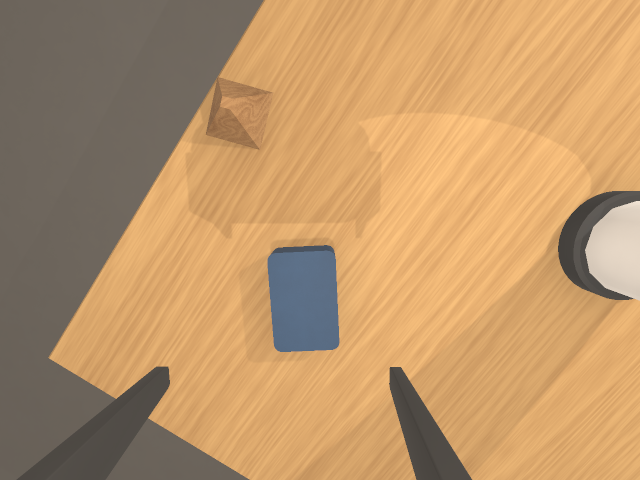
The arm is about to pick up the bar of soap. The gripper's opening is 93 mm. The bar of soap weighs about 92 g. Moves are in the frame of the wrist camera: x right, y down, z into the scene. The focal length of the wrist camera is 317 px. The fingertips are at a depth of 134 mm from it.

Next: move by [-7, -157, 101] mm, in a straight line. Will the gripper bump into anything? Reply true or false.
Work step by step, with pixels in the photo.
Path of the gripper's tip: [278, 375] to [287, 105]
Height above the table: 149 mm to 25 mm
After 176 mm, a finger hits the pyramid at [222, 109].
Answer: true

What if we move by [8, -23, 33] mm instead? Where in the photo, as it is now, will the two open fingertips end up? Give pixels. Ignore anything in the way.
[213, 305] and [389, 305]

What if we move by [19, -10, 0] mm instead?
[214, 352] and [435, 353]

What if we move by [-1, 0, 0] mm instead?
[167, 375] and [387, 376]

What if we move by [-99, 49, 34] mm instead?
[14, 440] and [188, 441]

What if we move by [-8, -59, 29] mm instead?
[179, 237] and [361, 237]

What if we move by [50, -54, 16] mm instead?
[291, 246] and [488, 246]

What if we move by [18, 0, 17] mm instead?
[224, 360] and [420, 360]

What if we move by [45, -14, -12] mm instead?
[270, 351] and [512, 352]
